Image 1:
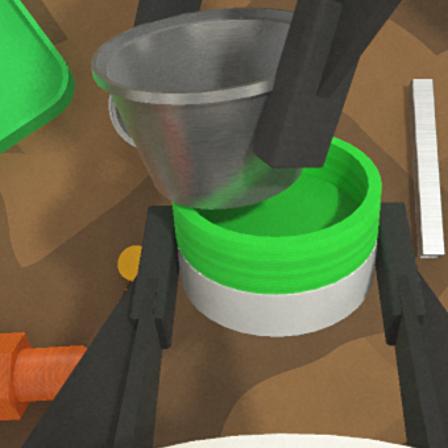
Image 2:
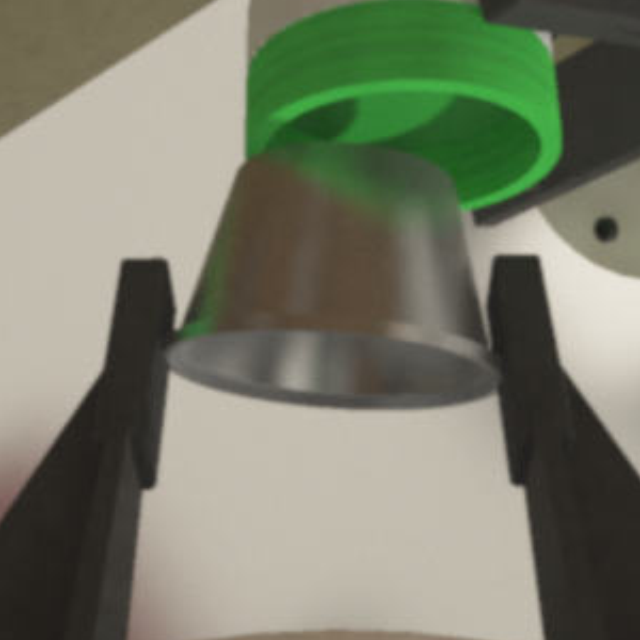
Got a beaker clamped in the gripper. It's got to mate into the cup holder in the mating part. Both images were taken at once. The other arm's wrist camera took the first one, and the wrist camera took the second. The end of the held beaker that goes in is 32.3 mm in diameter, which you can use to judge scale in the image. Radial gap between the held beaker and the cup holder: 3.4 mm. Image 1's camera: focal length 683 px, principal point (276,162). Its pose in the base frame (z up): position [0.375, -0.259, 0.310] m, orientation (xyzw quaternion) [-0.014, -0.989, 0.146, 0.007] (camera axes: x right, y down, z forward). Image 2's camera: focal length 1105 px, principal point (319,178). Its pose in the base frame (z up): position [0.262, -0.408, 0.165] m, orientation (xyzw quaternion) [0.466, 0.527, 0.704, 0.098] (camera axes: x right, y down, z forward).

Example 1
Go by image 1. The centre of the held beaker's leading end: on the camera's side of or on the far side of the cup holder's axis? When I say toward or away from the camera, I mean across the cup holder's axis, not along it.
far side
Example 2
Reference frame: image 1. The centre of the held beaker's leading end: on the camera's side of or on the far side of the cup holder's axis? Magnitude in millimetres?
3.0 mm to the far side
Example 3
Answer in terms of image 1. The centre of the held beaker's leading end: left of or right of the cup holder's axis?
left
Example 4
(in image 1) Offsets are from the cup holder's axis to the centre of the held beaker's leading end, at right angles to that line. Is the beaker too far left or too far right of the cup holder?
left
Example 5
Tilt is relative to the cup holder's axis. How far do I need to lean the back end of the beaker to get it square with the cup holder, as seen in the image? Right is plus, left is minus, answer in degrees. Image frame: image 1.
4.0°
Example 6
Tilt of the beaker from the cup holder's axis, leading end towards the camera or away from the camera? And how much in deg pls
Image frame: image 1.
2.9° towards
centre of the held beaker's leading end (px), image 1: (229,167)
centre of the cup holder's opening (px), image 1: (276,179)
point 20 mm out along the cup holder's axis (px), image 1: (274,94)
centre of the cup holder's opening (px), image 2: (401,158)
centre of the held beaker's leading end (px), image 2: (345,188)
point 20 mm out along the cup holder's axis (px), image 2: (407,293)
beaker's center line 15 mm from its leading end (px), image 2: (338,286)
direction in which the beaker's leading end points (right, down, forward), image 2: [0.07, -0.92, 0.39]
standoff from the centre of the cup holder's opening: 1.6 mm
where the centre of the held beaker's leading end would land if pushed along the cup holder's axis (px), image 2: (345,178)
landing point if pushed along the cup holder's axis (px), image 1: (229,173)
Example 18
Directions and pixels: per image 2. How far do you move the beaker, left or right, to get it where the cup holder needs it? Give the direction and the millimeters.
8.2 mm right
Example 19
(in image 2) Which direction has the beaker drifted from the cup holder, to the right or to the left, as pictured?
It has drifted to the left.
